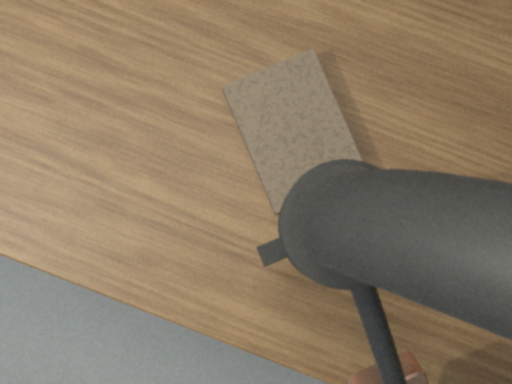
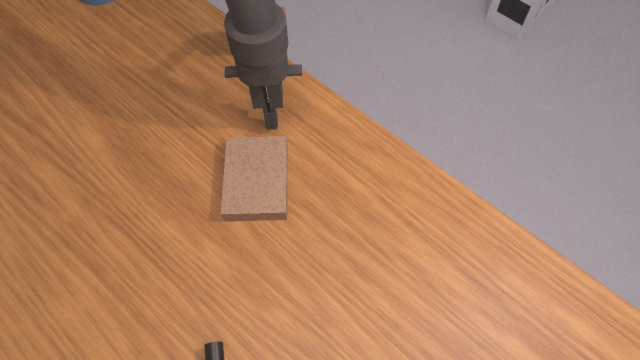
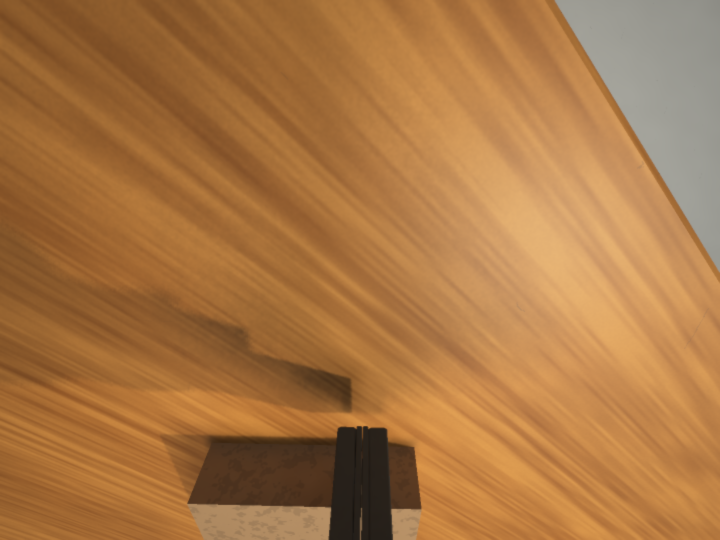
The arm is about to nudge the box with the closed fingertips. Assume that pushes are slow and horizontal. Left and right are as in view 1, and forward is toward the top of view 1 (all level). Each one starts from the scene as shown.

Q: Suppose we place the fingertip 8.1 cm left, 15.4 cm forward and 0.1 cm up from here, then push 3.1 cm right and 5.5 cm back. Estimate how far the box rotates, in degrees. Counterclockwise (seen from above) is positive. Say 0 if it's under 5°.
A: 10

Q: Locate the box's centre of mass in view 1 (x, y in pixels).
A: (293, 132)

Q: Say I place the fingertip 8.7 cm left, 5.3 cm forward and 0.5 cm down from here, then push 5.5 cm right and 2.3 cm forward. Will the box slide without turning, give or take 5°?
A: Yes.

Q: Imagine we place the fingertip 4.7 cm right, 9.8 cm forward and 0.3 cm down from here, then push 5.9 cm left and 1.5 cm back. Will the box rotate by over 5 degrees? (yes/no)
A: no

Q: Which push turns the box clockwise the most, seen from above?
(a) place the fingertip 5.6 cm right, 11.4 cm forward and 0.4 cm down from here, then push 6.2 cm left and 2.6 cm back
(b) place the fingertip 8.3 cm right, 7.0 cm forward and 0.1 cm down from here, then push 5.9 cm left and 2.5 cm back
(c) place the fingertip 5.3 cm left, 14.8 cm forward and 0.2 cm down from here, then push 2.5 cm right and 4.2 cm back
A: (b)

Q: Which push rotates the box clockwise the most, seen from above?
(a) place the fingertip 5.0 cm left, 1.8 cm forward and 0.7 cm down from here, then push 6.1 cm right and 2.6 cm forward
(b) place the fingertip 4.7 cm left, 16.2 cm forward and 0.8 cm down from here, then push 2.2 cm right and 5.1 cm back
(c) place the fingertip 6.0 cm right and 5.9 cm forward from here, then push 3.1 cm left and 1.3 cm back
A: (c)

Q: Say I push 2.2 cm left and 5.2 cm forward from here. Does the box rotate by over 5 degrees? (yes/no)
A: yes

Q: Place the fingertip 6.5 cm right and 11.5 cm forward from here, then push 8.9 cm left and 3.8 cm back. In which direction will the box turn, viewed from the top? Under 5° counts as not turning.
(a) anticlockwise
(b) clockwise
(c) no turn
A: c

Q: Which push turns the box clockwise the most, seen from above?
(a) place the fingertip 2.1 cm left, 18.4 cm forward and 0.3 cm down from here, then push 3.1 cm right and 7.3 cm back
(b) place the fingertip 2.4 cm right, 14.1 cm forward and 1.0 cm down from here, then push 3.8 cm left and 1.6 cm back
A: (a)
